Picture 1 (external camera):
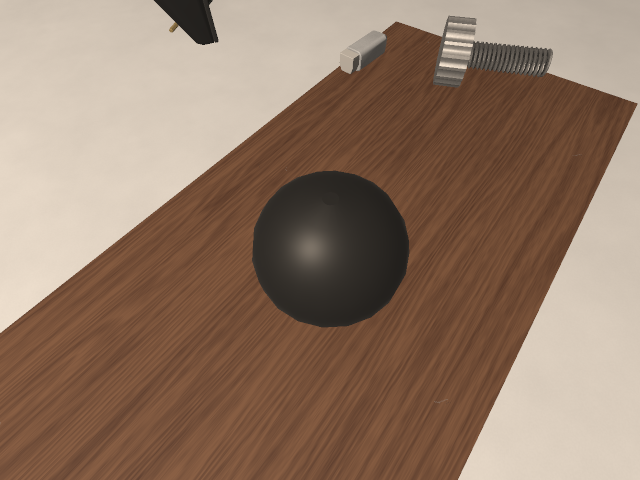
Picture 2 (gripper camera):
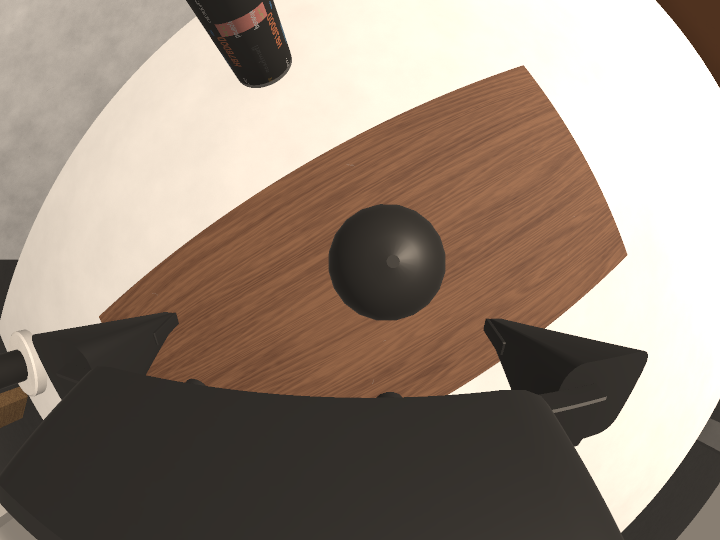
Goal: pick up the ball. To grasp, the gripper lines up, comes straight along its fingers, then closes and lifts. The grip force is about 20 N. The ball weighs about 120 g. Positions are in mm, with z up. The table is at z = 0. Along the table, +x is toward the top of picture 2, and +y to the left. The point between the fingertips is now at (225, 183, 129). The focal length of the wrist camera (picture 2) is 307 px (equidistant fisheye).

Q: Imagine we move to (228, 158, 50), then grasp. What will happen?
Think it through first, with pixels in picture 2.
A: Open fingertips: (290, 294) and (472, 294)
Their height above the table: 50 mm
Way in: clear.
The fingers overlap it by 15 mm from their tips.
They meet a corner or a slope.
That's too steep for friction to hold.
Answer: It slips out of the fingers as they lift.

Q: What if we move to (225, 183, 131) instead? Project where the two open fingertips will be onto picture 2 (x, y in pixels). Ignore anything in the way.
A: (174, 320) and (486, 327)

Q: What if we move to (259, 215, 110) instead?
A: (145, 233) and (386, 229)

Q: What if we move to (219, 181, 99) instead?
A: (219, 322) and (462, 326)

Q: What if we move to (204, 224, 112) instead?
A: (134, 350) and (364, 370)
